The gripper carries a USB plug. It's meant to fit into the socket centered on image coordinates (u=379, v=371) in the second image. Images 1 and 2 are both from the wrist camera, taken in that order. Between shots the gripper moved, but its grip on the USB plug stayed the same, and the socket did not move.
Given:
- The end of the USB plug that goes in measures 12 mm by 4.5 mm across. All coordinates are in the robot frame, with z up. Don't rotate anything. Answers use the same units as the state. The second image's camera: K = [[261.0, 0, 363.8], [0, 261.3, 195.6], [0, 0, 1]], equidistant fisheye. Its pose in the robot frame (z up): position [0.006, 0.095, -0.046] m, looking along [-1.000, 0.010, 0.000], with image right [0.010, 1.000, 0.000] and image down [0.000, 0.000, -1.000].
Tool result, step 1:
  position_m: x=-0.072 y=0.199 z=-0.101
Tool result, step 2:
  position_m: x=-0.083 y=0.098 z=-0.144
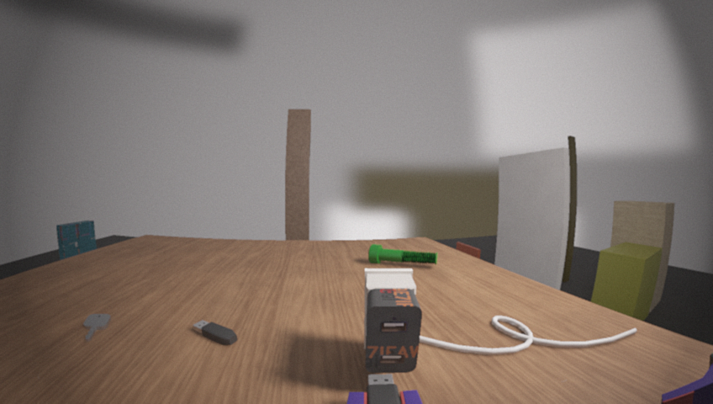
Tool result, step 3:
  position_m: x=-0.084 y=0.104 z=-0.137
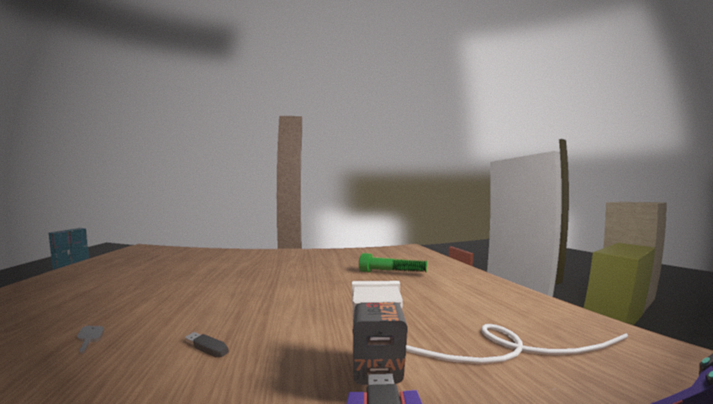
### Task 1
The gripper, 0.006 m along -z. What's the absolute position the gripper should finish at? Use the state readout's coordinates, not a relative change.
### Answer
x=-0.084 y=0.104 z=-0.143

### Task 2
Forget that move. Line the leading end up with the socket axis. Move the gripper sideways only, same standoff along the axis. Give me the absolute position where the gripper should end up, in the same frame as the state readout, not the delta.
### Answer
x=-0.084 y=0.104 z=-0.139
